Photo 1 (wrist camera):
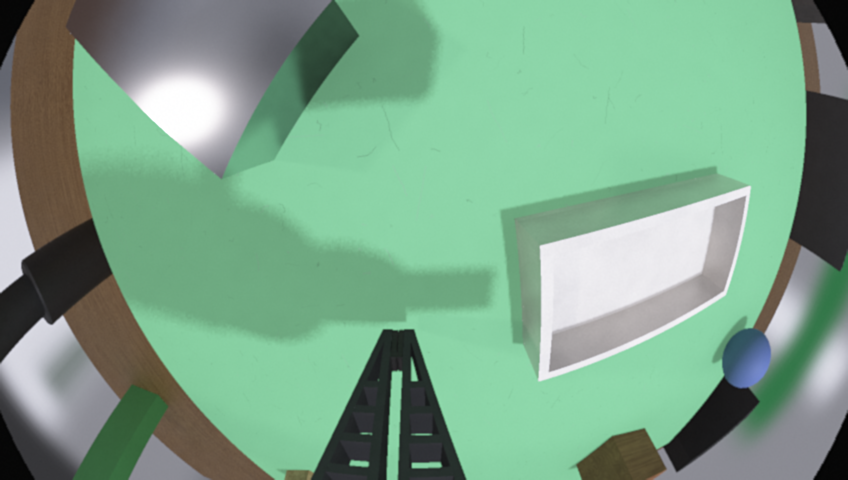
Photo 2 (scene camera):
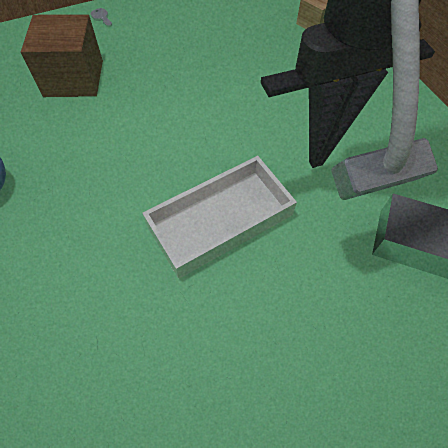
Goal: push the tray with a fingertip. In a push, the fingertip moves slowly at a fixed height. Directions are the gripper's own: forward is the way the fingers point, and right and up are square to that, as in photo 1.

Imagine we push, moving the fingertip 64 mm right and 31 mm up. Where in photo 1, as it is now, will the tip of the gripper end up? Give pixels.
(582, 253)

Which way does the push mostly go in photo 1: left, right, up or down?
right

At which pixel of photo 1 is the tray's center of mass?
(650, 262)

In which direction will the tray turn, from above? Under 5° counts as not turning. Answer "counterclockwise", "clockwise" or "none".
clockwise

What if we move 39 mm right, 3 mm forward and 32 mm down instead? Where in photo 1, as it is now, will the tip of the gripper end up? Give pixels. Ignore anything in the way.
(490, 379)

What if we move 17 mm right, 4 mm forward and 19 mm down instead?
(444, 361)

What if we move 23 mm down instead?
(402, 376)

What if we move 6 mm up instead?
(398, 323)

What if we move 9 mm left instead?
(374, 336)
